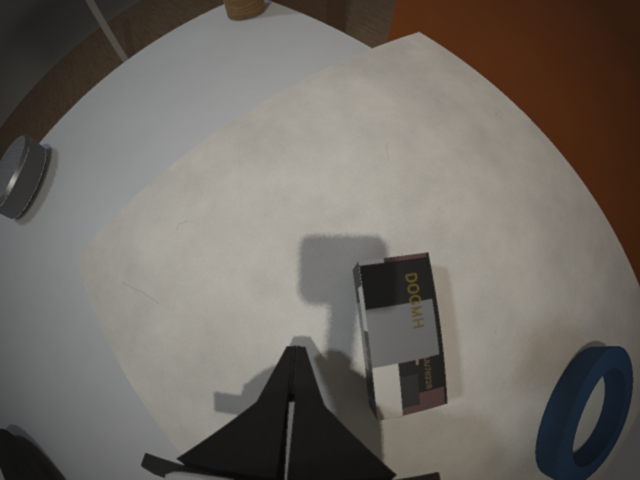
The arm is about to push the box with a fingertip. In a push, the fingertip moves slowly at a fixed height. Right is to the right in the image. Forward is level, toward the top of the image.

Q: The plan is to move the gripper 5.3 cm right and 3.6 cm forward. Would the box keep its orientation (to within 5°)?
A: No.
